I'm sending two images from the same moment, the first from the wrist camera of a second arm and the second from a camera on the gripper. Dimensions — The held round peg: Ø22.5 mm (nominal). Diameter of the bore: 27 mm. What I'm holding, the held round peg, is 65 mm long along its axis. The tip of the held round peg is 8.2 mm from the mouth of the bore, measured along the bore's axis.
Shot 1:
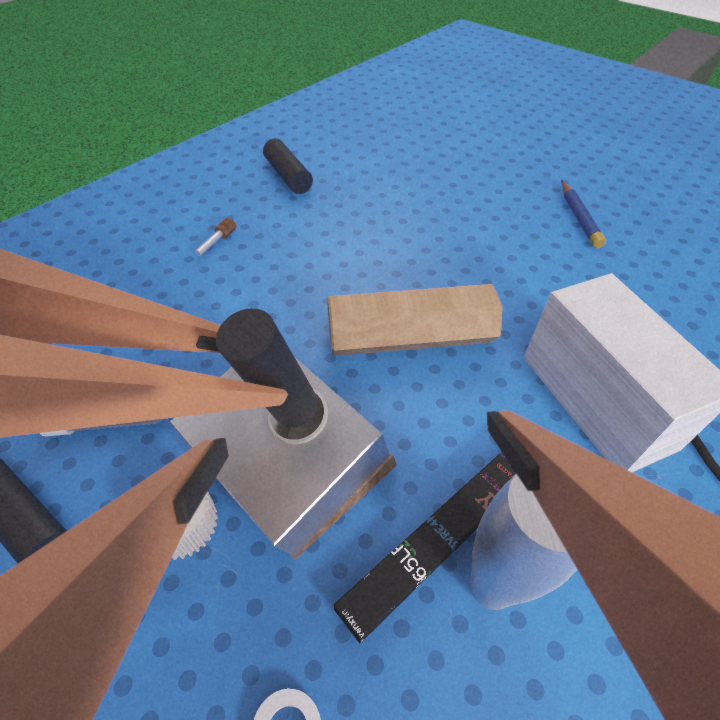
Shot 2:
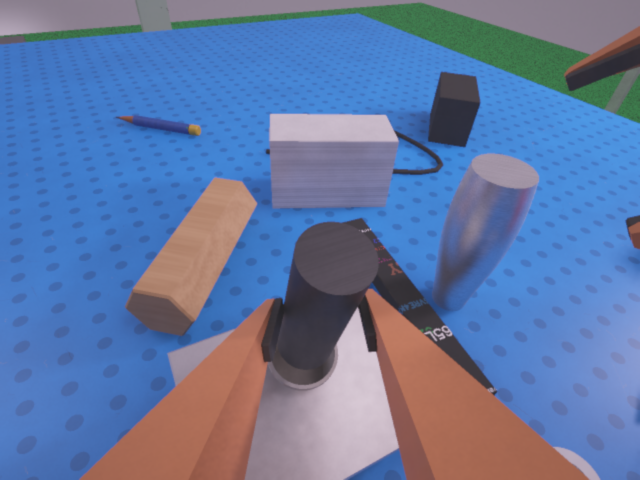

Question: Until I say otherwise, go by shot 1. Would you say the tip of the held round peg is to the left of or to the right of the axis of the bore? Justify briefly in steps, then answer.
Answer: Tip at [295, 405], bore at [297, 413]
Gap along the axis ≈ 8.2 mm
Pushed straight in, it lands at [299, 412]
Its miss has a component of 2.5 px to the right
Scale that way ≈ 1.98 px/mm
Offset = 2.5 / 1.98 = 1.3 mm
Answer: Right

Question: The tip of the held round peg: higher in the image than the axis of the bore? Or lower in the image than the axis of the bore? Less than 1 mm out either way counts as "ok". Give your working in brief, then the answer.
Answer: Tip at [295, 405], bore at [297, 413]
Gap along the axis ≈ 8.2 mm
Pushed straight in, it lands at [299, 412]
Its miss has a component of 1.1 px toward the top of the picture
Scale that way ≈ 1.9 px/mm
Offset = 1.1 / 1.9 = 0.6 mm
Answer: ok

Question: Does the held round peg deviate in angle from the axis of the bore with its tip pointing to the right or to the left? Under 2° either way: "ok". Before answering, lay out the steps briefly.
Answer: Tip at [295, 405]
50 mm back along its center line: [259, 353]
If it were straight, that would be at [259, 353]
The difference has a component of 0.0 px to the left
At about 2.47 px/mm, that's 0.0 / 2.47 = 0.0 mm
Its back end leans asin(0.0 / 50) = 0° that way
Answer: ok
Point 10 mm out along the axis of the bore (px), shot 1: [291, 405]
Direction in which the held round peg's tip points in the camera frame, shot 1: [0.17, 0.48, 0.86]
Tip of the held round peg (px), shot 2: [305, 341]
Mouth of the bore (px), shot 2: [303, 351]
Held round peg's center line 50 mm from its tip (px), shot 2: [327, 282]
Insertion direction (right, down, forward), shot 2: [-0.16, 0.56, 0.81]
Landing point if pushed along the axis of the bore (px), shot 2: [302, 348]
